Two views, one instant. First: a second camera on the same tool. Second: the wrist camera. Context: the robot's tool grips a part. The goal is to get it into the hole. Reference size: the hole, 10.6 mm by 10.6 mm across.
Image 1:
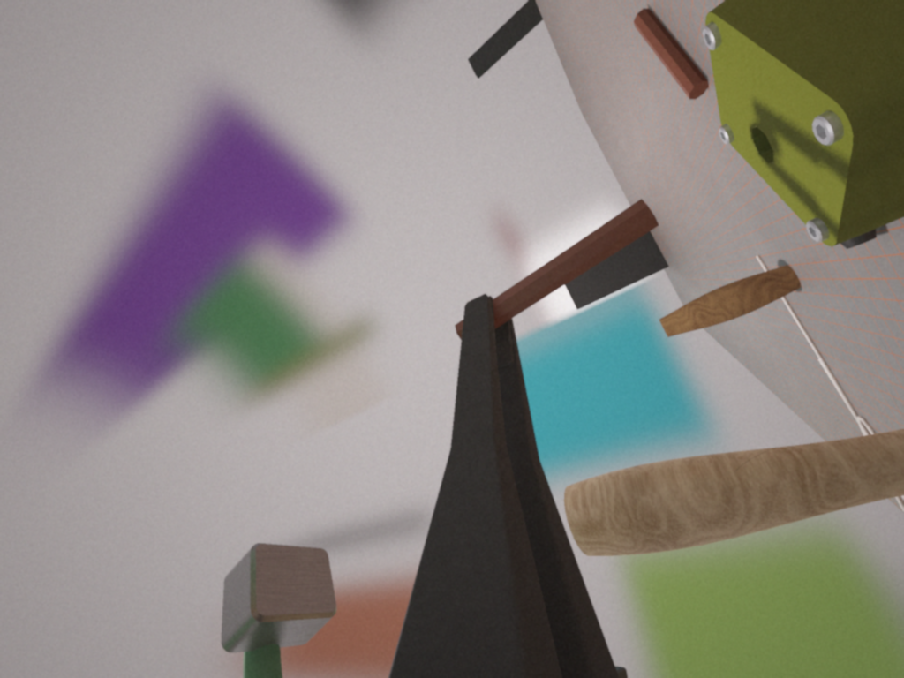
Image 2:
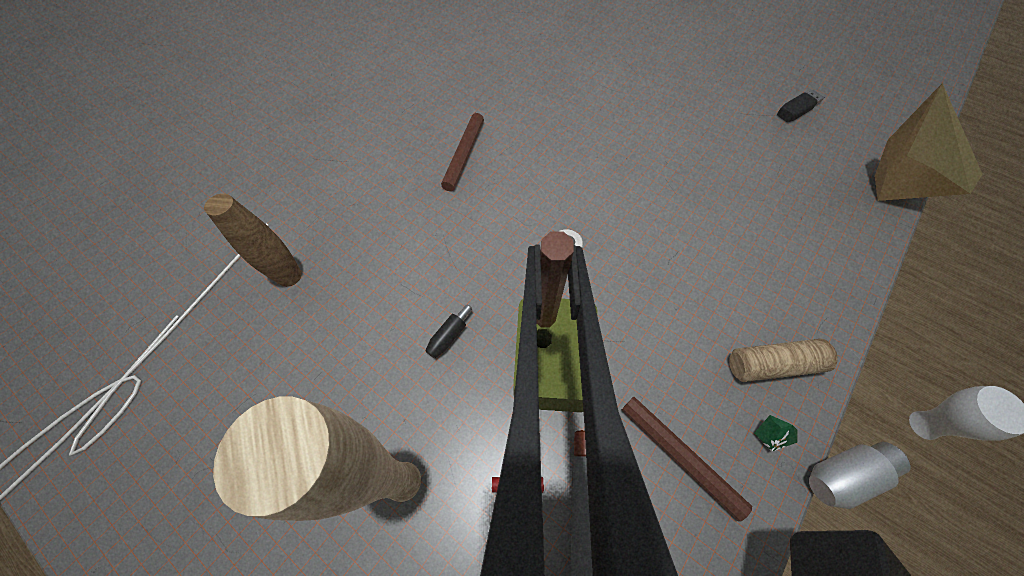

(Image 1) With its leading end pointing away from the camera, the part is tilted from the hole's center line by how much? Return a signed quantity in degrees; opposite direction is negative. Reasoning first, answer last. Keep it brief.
If it were straight, the part would be seen about 86° from end-on
It's seen about 82° from end-on
Its tail end leans 86 - 82 = 4° towards the camera, so its leading end points away from the camera
=> +4
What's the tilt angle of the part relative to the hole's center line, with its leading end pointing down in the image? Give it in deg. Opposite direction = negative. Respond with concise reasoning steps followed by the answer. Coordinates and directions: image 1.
Leading end at (649, 212)
50 mm back along its center line: (516, 299)
If it were straight, that would be at (512, 288)
The difference has a component of 11.7 px down in the image
At about 2.68 px/mm, that's 11.7 / 2.68 = 4.4 mm
Its tail end leans asin(4.4 / 50) = 5° that way, so its leading end points up in the image
=> -5
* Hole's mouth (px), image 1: (761, 146)
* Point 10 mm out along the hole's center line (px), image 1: (720, 169)
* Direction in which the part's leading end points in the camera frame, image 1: [0.76, -0.50, -0.42]
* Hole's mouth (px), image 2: (542, 338)
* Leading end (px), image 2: (545, 317)
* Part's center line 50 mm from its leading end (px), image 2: (551, 277)
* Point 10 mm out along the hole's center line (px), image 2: (543, 331)
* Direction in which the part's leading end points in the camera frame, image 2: [0.02, 0.36, 0.93]
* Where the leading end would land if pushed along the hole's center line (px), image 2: (541, 340)
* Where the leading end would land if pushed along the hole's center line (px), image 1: (764, 149)
